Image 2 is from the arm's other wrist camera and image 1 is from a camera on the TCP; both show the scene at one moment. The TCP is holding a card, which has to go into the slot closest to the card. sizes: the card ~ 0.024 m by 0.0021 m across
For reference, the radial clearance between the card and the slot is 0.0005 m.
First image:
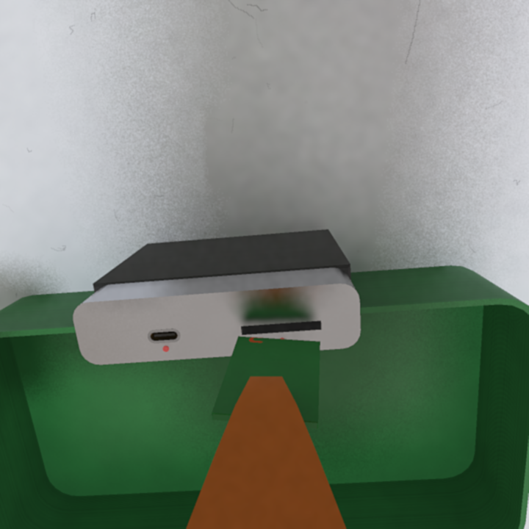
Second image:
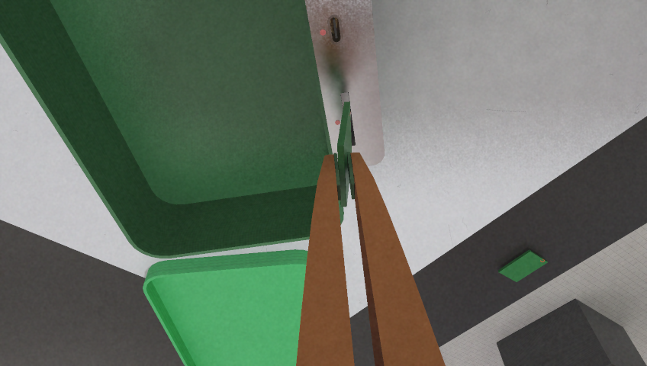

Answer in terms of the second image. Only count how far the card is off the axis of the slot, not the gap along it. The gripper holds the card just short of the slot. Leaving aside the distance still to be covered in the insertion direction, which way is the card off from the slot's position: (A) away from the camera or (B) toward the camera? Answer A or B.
B
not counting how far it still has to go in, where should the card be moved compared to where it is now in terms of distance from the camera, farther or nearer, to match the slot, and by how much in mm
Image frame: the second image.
farther, 1 mm
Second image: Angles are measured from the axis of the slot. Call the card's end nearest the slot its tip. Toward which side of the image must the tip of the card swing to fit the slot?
Left
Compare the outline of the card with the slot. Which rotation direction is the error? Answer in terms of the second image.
Clockwise
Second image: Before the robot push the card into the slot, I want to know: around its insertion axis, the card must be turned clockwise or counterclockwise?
Counterclockwise
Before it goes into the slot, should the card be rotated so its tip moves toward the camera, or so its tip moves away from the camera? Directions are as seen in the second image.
It should be rotated so its tip moves toward the camera.
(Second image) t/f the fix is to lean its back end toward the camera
false
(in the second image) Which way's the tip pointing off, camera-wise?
Away from the camera.
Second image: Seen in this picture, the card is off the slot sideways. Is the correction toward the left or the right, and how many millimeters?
Toward the right, 1 mm
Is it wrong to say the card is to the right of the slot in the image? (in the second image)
Yes
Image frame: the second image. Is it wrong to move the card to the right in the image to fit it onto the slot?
No
